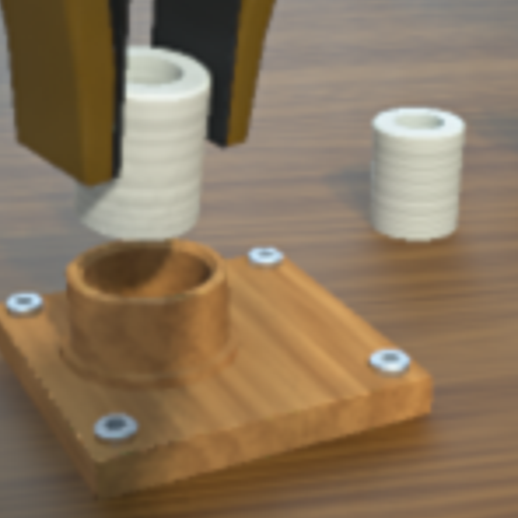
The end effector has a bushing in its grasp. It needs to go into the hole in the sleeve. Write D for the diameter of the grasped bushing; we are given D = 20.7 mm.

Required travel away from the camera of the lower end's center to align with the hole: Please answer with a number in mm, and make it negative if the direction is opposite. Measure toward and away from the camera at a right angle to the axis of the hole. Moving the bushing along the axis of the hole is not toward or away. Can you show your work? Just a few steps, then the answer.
Lower end at (136, 210), hole at (147, 267)
Gap along the axis ≈ 12.1 mm
Pushed straight in, it lands at (139, 276)
Its miss has a component of 8.4 px nearer to the camera
Scale that way ≈ 2.4 px/mm
Offset = 8.4 / 2.4 = 3.5 mm
Answer: +3.5
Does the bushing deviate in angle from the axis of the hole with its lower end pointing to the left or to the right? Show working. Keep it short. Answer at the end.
Lower end at (136, 210)
20 mm back along its center line: (143, 98)
If it were straight, that would be at (131, 93)
The difference has a component of 12.1 px to the right
At about 6.32 px/mm, that's 12.1 / 6.32 = 1.9 mm
Its upper end leans asin(1.9 / 20) = 5° that way, so its lower end points to the left
Answer: Left
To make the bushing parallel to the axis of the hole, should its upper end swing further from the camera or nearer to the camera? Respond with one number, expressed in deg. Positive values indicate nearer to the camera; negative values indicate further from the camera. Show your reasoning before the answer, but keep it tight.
Lower end at (136, 210)
20 mm back along its center line: (143, 98)
If it were straight, that would be at (131, 93)
The difference has a component of 3.9 px nearer to the camera
At about 1.84 px/mm, that's 3.9 / 1.84 = 2.1 mm
Its upper end leans asin(2.1 / 20) = 6° that way, so its lower end points further from the camera
Answer: -6
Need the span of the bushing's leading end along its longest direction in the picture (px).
125
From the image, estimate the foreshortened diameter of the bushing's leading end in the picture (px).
58
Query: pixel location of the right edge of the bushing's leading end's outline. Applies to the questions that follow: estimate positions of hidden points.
(198, 213)
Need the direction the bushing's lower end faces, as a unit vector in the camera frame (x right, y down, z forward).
[-0.12, 0.84, 0.54]
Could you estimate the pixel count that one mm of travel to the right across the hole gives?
5.8
